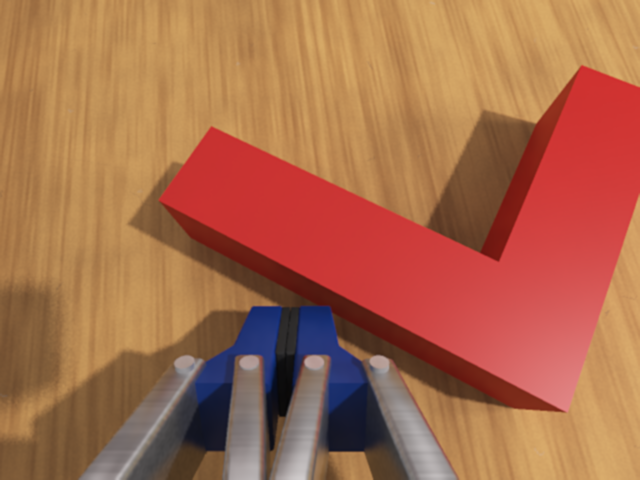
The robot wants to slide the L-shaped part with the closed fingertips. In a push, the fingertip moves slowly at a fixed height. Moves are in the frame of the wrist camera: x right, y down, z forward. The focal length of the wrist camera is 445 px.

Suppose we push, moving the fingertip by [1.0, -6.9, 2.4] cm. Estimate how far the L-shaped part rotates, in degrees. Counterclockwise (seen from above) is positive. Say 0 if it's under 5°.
-42

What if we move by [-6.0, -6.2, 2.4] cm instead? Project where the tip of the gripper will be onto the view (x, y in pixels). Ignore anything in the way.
[127, 148]

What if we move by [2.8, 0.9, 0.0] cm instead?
[382, 366]

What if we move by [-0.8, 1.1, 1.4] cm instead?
[272, 361]
